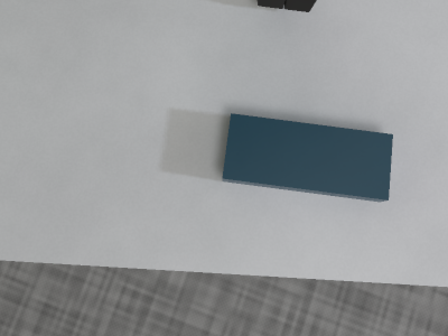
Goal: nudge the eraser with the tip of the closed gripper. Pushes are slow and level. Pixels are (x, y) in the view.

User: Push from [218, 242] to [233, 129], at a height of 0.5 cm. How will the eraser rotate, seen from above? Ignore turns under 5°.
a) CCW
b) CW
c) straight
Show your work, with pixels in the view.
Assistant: In the view, it goes mostly up.
The center of mass is at [306, 158].
The push's line passes left of the center of mass.
Pushing up, left of the center of mass, turns it clockwise.
Answer: b
